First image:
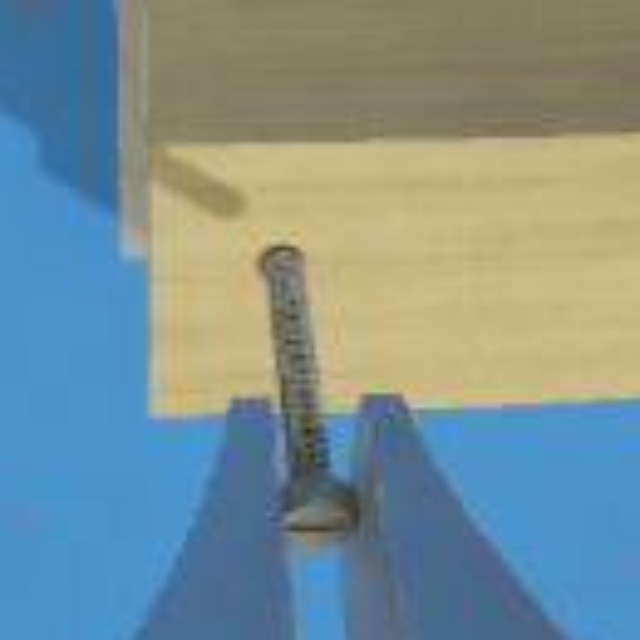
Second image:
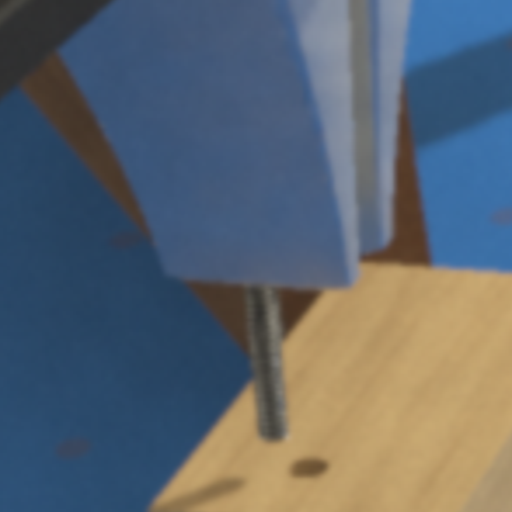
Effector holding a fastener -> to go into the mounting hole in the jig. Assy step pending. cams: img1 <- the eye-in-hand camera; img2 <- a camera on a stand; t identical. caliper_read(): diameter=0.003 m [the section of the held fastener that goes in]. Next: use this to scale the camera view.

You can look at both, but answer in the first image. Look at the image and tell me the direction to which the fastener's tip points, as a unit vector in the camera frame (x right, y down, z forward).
[-0.02, -0.55, 0.83]
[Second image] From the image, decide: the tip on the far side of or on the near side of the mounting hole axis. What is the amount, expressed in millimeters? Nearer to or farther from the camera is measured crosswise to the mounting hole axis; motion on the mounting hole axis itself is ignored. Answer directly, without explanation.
1.1 mm to the far side
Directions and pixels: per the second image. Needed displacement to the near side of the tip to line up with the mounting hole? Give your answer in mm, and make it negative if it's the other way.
1.1
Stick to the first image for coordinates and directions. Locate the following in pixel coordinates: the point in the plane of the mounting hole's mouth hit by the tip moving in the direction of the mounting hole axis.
(280,235)
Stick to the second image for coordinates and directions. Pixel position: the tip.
(273,436)
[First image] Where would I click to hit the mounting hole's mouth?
(280,263)
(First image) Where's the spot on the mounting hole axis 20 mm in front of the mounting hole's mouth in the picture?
(301,461)
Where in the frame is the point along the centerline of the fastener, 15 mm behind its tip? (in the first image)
(303,420)
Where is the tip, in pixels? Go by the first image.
(284,264)
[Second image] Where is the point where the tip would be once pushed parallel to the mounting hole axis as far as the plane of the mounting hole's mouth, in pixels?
(277,466)
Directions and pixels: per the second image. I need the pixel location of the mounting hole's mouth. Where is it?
(307,468)
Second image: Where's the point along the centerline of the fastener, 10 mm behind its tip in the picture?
(265,341)
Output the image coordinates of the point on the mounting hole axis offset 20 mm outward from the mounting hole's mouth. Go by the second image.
(281,277)
